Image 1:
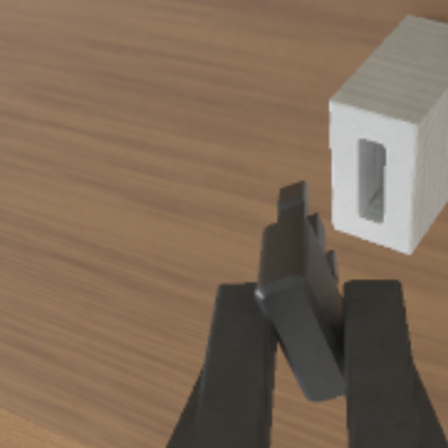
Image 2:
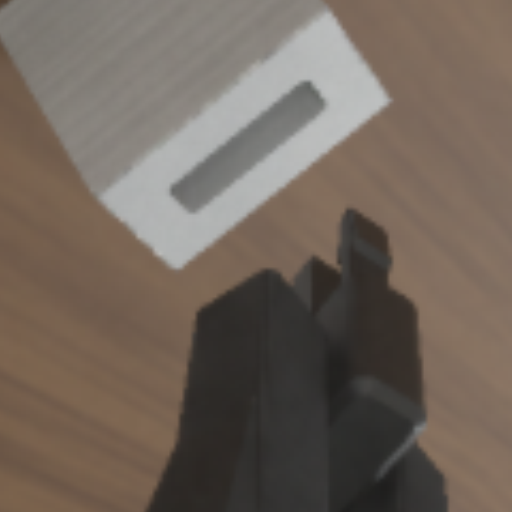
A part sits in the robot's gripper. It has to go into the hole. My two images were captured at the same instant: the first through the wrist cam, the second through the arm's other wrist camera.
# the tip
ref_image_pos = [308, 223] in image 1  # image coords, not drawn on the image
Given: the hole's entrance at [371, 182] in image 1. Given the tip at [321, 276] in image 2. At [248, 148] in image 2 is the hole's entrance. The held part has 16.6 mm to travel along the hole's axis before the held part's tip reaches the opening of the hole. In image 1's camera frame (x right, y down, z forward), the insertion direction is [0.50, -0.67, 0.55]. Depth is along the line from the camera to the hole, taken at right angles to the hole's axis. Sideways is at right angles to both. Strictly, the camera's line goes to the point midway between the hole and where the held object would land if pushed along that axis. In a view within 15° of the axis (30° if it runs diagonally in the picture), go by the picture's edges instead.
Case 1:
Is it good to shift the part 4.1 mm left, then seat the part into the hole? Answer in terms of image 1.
No. That move goes the wrong way. Tilt the part's back end 17° left and 28° farther from the camera, pivoting on its tip. Turn it 22° clockwise, as seen from its back end. Shift the part 4.1 mm right. Then push it straight in.
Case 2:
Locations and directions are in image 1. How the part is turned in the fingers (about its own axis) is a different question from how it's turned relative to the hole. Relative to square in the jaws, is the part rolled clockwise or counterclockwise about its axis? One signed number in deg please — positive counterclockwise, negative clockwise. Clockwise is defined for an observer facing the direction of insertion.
19
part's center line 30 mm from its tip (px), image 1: [307, 320]
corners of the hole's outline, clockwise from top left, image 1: [357, 136], [386, 145], [383, 225], [357, 216]
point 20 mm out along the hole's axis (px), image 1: [318, 249]
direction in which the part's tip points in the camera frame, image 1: [0.01, -0.57, 0.82]
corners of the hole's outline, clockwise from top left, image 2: [165, 190], [307, 76], [329, 106], [191, 216]
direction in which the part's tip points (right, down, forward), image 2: [0.01, -0.57, 0.82]
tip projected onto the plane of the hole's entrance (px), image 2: [252, 176]
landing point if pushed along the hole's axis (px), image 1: [353, 169]
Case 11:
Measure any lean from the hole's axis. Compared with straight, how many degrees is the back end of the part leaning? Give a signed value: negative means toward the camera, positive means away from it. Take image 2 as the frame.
-29°
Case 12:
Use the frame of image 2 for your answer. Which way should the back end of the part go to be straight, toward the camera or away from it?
Away from the camera, by 29°.
